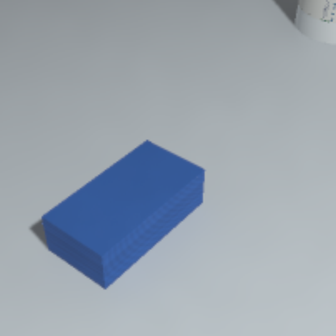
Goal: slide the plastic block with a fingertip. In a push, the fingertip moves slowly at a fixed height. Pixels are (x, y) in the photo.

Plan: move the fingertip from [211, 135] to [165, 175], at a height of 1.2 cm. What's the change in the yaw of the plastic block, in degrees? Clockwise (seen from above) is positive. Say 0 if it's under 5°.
0
